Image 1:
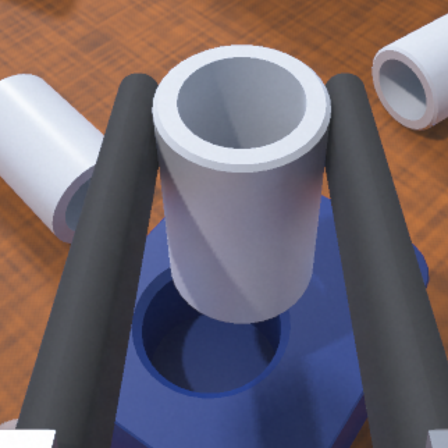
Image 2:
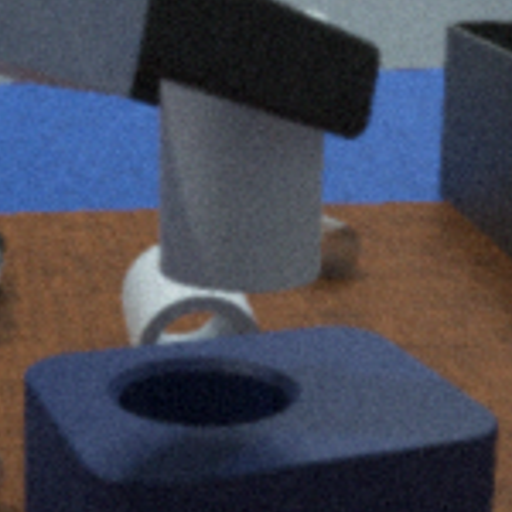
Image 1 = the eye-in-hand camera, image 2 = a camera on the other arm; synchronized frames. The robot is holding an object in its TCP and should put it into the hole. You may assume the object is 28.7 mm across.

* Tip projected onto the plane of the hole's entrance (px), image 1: [241, 319]
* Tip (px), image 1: [241, 259]
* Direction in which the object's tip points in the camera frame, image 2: [-0.02, 0.98, 0.20]
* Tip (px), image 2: [239, 269]
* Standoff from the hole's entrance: 0.024 m
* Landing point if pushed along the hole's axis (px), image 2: [236, 396]
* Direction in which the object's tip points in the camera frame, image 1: [0.00, 0.69, 0.73]
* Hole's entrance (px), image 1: [211, 322]
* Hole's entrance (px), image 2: [203, 389]
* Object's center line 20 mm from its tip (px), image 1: [241, 197]
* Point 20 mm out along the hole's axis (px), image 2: [205, 283]
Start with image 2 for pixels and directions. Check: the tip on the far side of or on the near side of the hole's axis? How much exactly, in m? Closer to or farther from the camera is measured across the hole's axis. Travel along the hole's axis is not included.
0.003 m to the near side
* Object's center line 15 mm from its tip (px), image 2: [240, 186]
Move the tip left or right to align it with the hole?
Left
